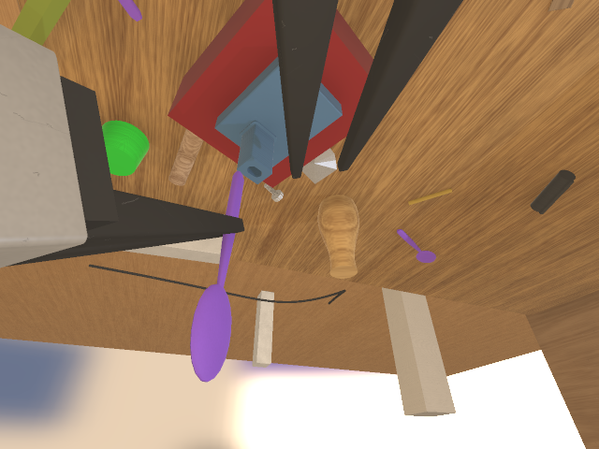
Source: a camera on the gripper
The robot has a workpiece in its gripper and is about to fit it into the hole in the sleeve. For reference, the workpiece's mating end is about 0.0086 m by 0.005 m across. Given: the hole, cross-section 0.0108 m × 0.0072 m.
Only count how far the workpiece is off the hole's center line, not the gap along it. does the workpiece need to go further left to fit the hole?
no
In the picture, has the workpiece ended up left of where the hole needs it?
Yes
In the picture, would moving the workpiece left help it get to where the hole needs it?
No
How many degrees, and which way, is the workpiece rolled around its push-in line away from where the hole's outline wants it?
21.6° clockwise.
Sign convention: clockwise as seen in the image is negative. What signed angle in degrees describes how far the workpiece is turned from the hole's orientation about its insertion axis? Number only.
-21.6
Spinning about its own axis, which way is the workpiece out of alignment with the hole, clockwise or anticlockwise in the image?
It's out clockwise.
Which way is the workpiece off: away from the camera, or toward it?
toward
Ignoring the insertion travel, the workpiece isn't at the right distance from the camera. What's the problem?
It's too close to the camera.
